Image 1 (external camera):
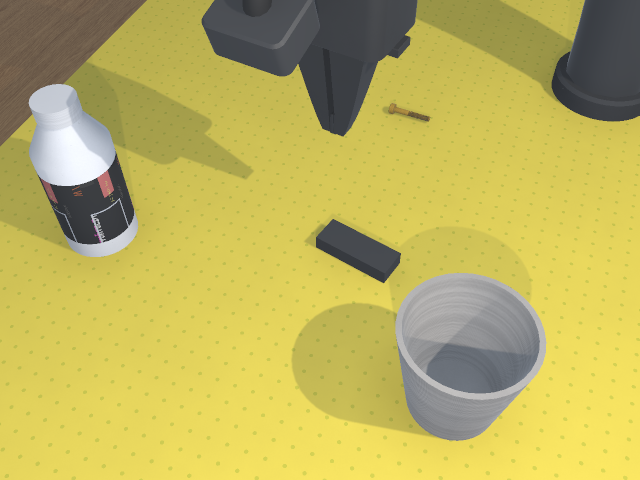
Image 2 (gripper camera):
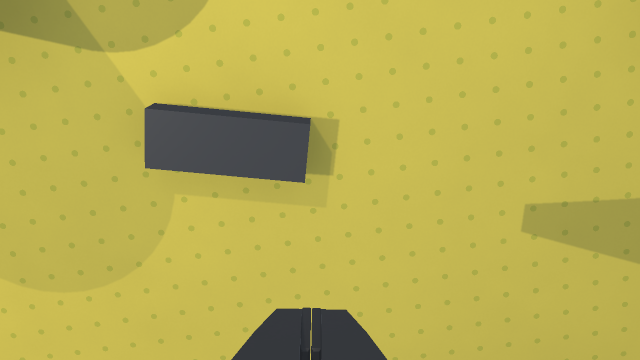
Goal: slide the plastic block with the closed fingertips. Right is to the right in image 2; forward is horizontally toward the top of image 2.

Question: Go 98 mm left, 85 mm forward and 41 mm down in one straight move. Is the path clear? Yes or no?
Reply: No
